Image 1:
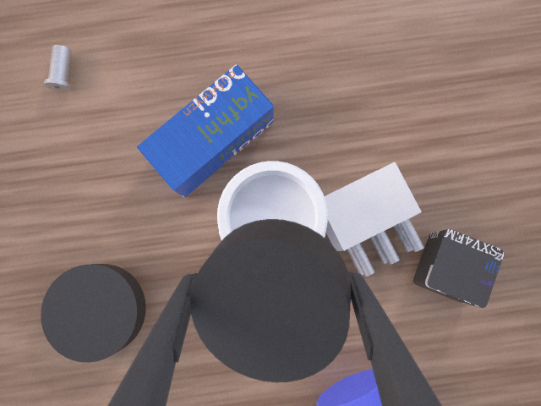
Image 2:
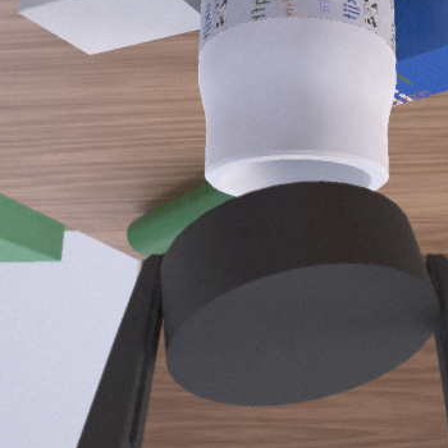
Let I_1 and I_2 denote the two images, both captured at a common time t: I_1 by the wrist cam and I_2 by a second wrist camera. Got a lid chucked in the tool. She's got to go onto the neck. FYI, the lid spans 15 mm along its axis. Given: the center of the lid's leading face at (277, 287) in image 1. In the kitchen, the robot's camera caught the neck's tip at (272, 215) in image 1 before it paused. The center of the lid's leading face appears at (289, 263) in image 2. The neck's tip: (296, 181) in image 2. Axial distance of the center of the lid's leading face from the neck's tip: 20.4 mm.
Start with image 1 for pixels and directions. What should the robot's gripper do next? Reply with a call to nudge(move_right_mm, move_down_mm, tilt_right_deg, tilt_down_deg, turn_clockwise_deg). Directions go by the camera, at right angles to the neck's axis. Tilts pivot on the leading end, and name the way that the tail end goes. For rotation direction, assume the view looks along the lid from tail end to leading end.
nudge(-1.4, -22.6, 11, -24, 0)
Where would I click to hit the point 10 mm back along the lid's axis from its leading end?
(270, 304)
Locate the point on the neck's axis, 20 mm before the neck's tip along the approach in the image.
(272, 209)
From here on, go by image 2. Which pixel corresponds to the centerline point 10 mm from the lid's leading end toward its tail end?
(300, 316)
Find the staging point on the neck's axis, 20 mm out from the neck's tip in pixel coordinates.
(296, 280)
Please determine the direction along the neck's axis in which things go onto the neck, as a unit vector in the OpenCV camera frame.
[0.00, -0.96, 0.29]
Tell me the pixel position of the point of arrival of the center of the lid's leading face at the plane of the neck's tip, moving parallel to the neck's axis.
(290, 146)
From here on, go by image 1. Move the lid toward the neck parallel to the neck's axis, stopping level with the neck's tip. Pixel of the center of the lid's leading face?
(276, 283)
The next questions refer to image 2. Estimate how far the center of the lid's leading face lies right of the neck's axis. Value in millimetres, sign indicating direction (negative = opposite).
-1.3
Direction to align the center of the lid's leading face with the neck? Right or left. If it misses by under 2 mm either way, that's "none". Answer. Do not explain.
none
